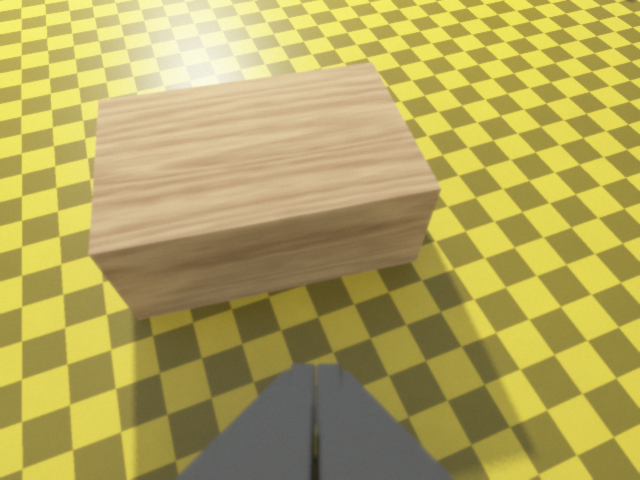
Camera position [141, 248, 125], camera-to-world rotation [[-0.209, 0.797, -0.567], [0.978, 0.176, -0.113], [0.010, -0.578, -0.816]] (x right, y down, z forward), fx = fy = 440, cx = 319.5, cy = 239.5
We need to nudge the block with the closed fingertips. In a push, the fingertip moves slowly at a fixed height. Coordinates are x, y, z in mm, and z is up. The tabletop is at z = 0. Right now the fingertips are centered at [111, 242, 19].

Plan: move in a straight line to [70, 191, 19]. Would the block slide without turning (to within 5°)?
No

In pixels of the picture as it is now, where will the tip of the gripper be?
[180, 220]

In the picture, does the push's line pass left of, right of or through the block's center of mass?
Left of it
